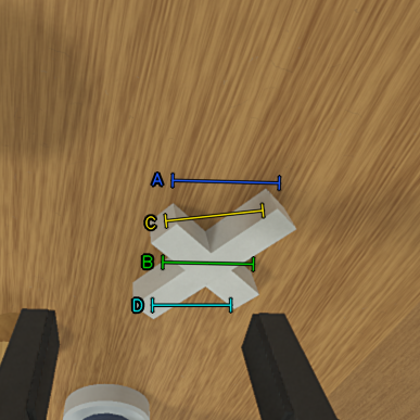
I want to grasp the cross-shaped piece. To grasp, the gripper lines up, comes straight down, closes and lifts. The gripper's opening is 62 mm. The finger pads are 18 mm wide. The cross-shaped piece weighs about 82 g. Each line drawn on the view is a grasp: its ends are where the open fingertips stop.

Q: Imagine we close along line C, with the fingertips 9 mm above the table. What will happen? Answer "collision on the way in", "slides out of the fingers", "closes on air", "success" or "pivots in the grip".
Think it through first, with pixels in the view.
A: Open fingertips: (165, 220) and (262, 210)
Way in: a finger hits the cross-shaped piece at (166, 231).
Answer: collision on the way in
